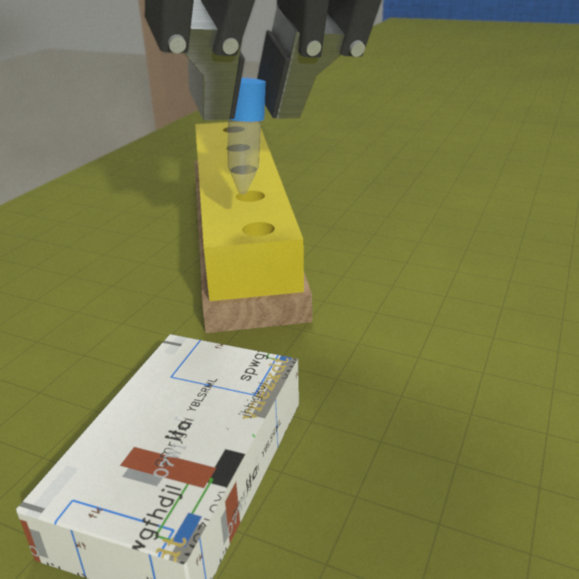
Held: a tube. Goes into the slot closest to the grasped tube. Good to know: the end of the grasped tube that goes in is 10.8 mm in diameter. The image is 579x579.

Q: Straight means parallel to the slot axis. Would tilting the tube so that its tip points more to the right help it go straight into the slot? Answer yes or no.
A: yes

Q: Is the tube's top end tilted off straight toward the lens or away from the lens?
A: Away from the lens, 4.7 degrees.

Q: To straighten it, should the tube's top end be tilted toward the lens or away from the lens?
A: Toward the lens, 4.7 degrees.

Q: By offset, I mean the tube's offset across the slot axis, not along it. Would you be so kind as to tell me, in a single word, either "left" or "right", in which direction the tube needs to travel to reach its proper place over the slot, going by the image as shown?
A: right

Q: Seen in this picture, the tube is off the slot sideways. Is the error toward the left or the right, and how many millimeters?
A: Toward the left, 4.9 mm

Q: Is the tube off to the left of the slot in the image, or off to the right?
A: It's off to the left.
